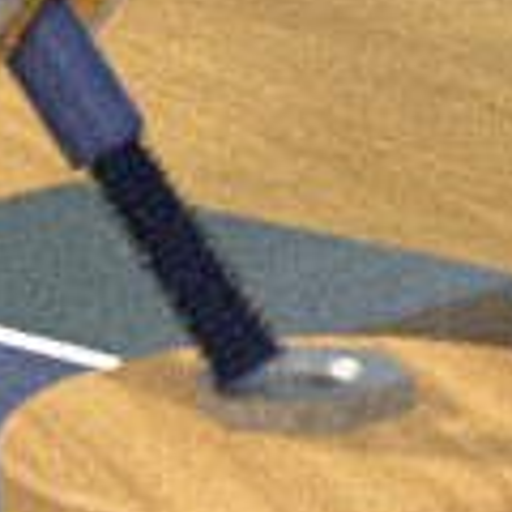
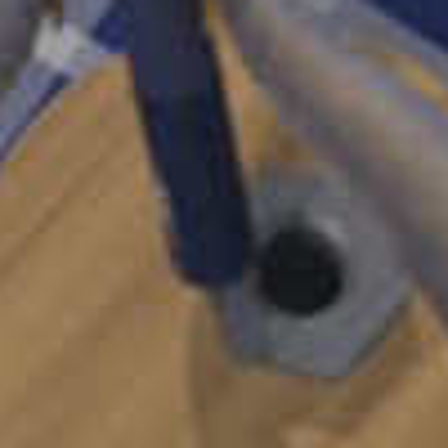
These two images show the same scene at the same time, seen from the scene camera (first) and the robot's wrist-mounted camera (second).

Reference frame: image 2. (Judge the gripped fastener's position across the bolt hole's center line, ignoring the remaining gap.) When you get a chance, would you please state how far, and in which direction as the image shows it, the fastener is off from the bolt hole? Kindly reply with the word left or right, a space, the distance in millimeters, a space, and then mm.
left 7.7 mm
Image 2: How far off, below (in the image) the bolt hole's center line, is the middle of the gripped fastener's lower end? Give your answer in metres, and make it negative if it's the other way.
-0.0005
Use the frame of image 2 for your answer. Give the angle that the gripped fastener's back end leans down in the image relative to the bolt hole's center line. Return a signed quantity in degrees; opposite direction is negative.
-31
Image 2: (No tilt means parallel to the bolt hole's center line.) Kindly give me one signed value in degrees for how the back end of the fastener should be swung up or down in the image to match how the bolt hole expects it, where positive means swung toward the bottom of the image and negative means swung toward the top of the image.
+31°
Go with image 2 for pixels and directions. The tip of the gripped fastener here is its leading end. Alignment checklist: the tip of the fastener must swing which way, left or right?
left
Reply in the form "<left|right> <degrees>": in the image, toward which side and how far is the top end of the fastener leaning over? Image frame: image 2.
left 7
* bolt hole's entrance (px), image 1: (303, 372)
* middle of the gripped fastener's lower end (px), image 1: (253, 371)
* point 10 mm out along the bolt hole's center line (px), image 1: (298, 260)
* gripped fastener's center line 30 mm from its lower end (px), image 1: (63, 75)
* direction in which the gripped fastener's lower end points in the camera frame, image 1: [0.54, 0.84, -0.11]
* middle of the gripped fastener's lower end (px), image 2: (214, 259)
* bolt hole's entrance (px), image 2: (301, 268)
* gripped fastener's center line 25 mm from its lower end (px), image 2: (170, 46)
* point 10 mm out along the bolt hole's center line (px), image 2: (303, 243)
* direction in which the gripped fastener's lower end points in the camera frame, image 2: [0.17, 0.83, 0.53]
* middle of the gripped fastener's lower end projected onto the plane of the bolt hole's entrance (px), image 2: (215, 264)
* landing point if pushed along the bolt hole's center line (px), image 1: (254, 394)
